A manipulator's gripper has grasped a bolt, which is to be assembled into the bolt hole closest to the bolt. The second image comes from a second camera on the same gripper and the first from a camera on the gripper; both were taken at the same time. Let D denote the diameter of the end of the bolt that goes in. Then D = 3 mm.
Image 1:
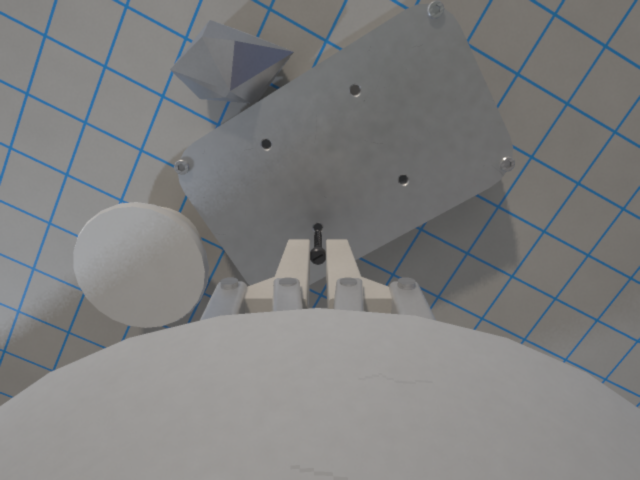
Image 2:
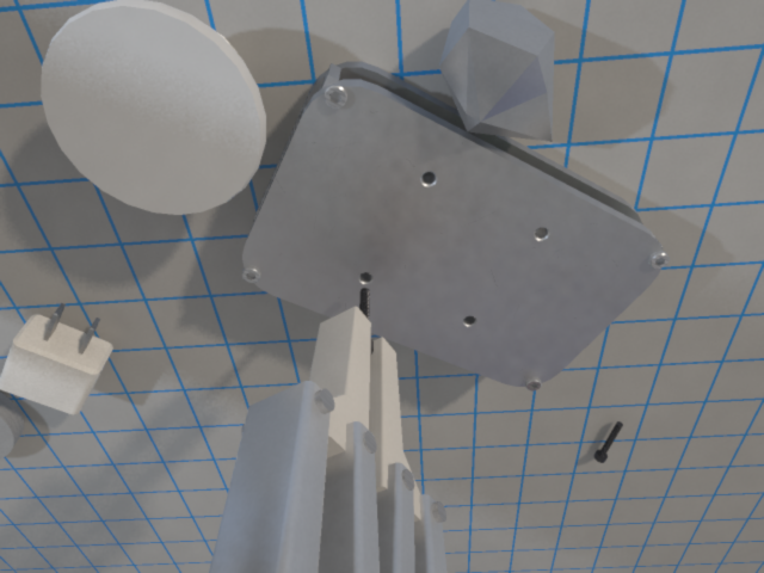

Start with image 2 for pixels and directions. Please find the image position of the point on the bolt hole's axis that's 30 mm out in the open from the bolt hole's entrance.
(363, 345)

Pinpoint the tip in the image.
(365, 290)

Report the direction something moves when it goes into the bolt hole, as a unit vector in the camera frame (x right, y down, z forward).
[0.00, -0.60, 0.80]

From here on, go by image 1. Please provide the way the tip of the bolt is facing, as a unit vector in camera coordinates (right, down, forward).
[0.00, -0.31, 0.95]

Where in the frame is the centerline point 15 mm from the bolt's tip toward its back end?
(318, 246)

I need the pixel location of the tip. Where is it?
(318, 233)

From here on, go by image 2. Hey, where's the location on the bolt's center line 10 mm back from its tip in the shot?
(364, 312)

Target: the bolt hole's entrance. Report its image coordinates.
(365, 278)

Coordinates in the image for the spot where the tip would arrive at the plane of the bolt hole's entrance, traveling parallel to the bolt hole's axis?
(365, 278)

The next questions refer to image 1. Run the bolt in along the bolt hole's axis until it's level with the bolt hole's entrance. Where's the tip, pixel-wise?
(318, 228)

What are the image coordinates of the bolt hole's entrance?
(317, 227)

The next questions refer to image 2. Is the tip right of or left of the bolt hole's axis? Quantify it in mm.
0 mm

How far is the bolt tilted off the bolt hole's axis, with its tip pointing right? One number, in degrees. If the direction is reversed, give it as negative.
0

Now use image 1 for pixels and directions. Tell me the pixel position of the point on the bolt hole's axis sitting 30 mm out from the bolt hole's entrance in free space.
(317, 254)
